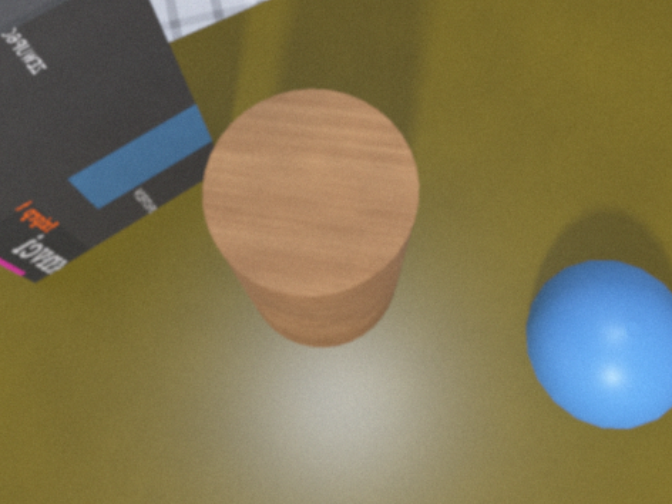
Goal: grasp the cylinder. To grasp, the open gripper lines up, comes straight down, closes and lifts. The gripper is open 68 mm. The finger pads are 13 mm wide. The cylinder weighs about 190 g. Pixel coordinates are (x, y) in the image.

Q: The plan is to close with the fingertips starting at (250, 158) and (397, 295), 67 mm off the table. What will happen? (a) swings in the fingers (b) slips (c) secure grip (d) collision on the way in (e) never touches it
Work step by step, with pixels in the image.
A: Way in: clear.
The fingers overlap it by 42 mm from their tips.
Width at the pads: 60 mm
Once gripped, the pads press on it head-on.
Weight: about 190 g
Center of mass: (318, 236), 2 mm horizontally from the middle of where it's gripped
The pads can hold that.
Answer: c
